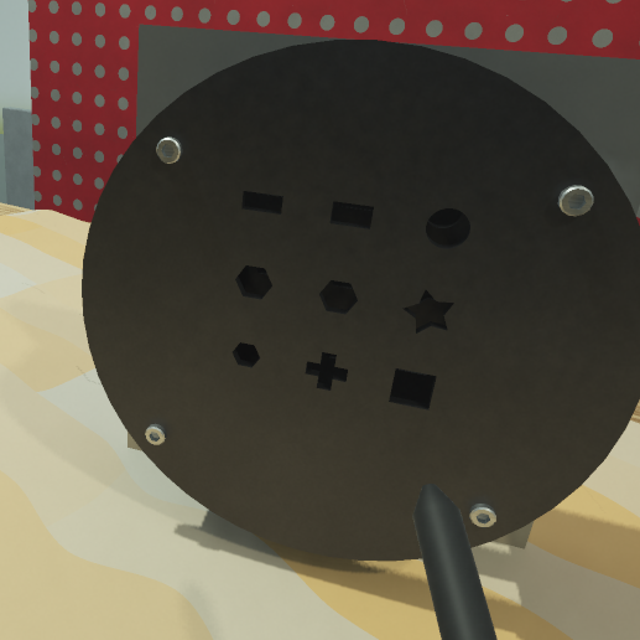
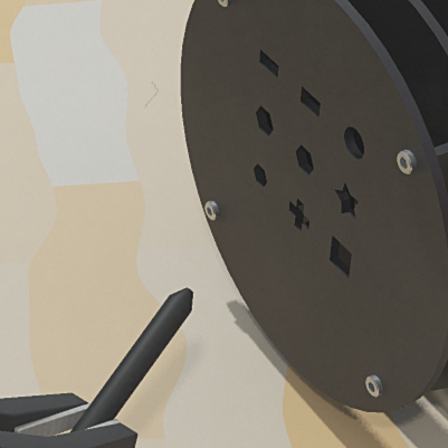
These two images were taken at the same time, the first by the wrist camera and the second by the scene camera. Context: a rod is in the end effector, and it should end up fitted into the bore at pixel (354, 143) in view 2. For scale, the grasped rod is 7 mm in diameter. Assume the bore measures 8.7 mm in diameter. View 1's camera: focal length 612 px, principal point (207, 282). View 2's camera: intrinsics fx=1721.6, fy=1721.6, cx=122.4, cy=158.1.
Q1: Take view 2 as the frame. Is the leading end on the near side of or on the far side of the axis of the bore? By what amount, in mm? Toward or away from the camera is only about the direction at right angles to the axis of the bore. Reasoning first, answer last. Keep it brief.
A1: View 2: leading end at (190, 290), bore at (354, 143)
View 1: leading end at (429, 486), bore at (447, 228)
Let g be the gap along the axis, d the offset away from view 2's camera, and s the offset downward in view 2
s ≈ 20.8 mm
In view 2 it looks 51.3 mm out along the axis: 0.86 g + 0.5 d - 0.01 s = 51.3
In view 1 it looks -11.5 mm across the axis (right is positive): -0.93 d + 0.37 s = -11.5
Solving: g = 47.9 mm, d = 20.6 mm
So: far side, 20.6 mm
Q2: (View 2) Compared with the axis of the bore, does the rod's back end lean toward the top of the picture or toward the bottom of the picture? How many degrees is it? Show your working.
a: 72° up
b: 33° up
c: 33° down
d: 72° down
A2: Leading end at (190, 290)
30 mm back along its center line: (121, 385)
If it were straight, that would be at (85, 329)
The difference has a component of 65.9 px toward the bottom of the picture
At about 4.05 px/mm, that's 65.9 / 4.05 = 16.3 mm
Its back end leans asin(16.3 / 30) = 33° that way, so its leading end points toward the top of the picture
So: c
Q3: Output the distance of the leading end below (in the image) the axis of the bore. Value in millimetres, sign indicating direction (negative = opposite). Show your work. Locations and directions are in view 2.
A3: Leading end at (190, 290), bore at (354, 143)
Gap along the axis ≈ 47.6 mm
Pushed straight in, it lands at (344, 232)
Its miss has a component of 80.5 px toward the bottom of the picture
Scale that way ≈ 3.86 px/mm
Offset = 80.5 / 3.86 = 20.9 mm
So: 20.9
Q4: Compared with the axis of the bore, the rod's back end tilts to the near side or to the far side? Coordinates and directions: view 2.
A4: far side
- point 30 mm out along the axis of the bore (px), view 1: (458, 274)
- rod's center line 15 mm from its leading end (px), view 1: (456, 590)
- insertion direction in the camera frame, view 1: [0.29, -0.33, 0.90]
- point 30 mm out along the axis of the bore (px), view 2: (254, 178)
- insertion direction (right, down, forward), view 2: [0.87, -0.29, 0.39]
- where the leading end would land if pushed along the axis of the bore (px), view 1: (422, 354)
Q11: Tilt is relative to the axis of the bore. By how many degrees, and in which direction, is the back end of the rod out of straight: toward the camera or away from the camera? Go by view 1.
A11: 33°, away from the camera
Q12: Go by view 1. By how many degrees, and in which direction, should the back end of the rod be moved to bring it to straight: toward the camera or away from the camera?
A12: 33°, toward the camera
